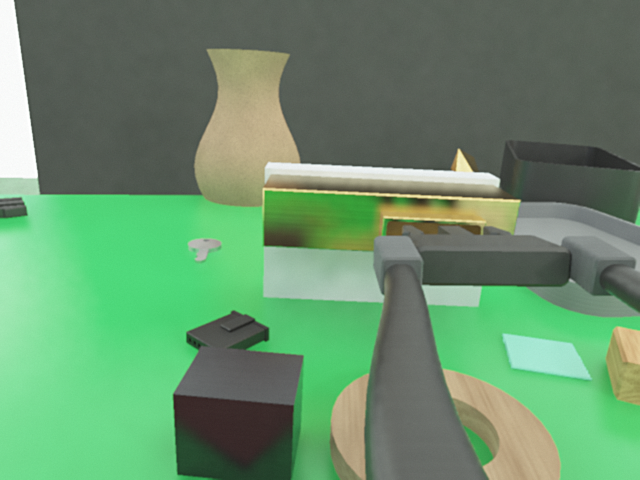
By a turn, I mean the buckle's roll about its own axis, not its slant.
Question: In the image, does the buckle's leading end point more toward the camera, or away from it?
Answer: Away
